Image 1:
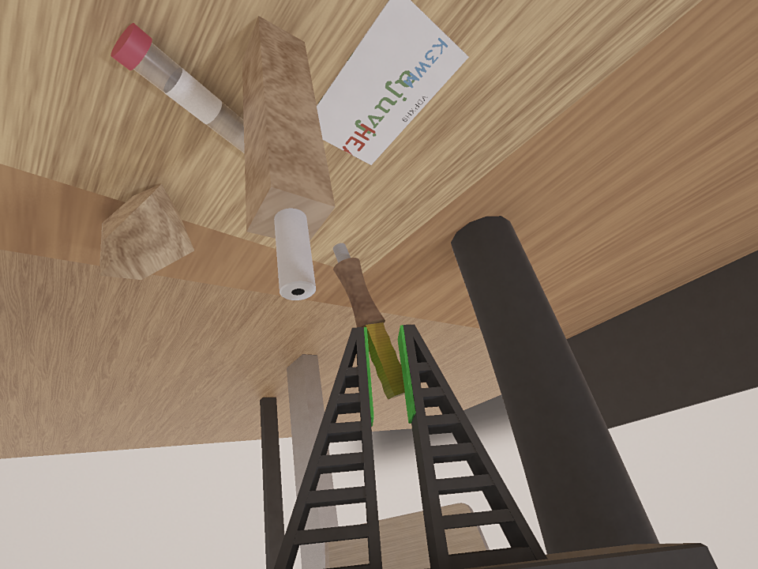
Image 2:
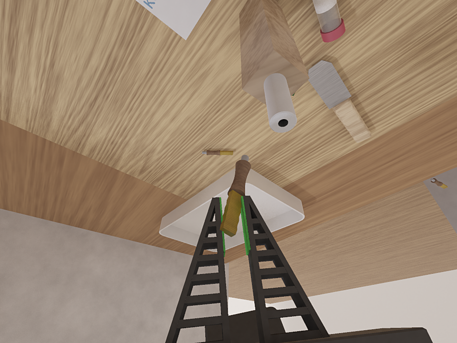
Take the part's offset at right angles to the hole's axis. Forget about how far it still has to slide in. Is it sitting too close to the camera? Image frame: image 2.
No
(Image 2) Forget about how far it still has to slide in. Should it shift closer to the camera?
Yes
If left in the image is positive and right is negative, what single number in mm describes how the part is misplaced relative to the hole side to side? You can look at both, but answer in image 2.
+17.8 mm
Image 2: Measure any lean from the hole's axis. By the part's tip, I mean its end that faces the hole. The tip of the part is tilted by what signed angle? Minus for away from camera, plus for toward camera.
-9°
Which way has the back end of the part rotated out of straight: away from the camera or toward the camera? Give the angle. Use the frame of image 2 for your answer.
Toward the camera, 9°
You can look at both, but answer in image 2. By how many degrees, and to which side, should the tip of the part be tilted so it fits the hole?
9° to the left
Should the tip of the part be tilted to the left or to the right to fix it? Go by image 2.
The tip should be tilted to the left.
